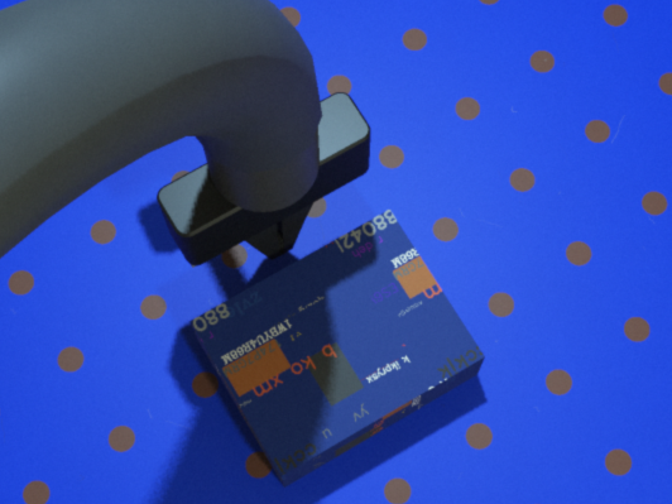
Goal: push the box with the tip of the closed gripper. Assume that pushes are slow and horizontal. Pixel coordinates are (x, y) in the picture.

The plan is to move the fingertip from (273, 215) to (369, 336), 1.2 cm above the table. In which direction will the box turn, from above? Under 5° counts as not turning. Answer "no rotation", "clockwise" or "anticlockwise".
clockwise
